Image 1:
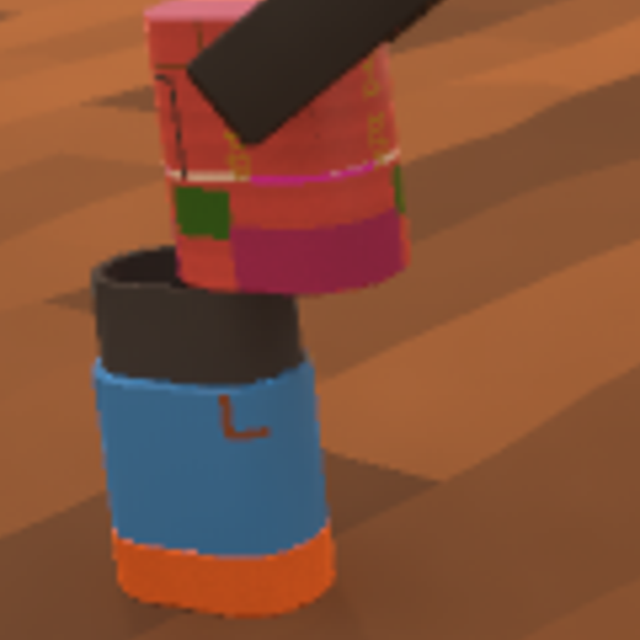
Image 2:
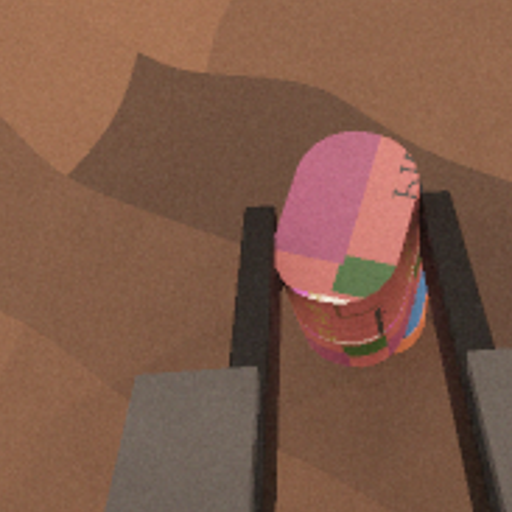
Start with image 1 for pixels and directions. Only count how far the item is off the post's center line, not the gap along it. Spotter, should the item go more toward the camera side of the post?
No
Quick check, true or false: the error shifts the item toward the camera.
True
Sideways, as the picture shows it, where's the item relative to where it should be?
Too far right
